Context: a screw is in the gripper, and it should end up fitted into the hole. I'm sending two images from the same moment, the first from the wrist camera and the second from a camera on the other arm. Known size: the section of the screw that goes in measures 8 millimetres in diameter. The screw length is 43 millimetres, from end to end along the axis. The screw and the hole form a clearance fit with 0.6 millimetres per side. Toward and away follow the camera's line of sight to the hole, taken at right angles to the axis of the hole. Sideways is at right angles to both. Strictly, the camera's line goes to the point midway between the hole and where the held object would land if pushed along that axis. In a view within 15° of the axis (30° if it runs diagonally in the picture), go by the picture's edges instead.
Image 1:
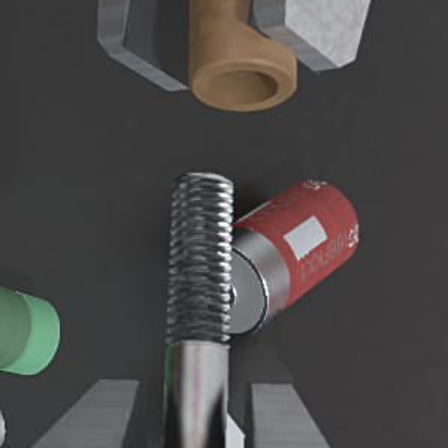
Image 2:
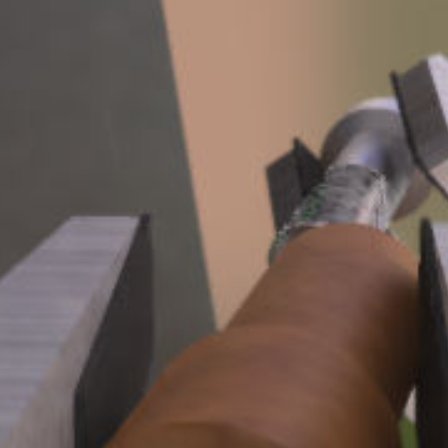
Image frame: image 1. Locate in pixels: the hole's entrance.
(242, 87)

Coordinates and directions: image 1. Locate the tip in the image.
(202, 183)

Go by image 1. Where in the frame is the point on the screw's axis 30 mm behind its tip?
(195, 415)

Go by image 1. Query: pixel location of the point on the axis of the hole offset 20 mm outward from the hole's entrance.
(243, 237)

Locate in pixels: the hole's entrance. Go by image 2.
(350, 305)

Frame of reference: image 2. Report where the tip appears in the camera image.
(312, 267)

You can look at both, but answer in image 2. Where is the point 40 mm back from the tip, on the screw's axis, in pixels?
(381, 159)

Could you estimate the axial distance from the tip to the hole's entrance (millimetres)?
12 mm

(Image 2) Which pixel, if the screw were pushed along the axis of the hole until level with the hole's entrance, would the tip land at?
(281, 314)

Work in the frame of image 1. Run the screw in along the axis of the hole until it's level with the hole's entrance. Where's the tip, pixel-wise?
(203, 96)

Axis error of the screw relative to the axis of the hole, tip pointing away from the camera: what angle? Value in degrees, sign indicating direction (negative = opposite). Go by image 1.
1

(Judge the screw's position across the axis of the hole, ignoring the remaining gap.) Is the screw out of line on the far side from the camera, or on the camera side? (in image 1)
On the far side from the camera, 2 mm.

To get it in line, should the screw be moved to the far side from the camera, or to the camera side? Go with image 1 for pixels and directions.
To the camera side, 2 mm.

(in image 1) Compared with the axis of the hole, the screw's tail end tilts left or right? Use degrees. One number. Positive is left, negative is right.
2

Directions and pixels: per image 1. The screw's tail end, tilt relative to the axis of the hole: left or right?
left
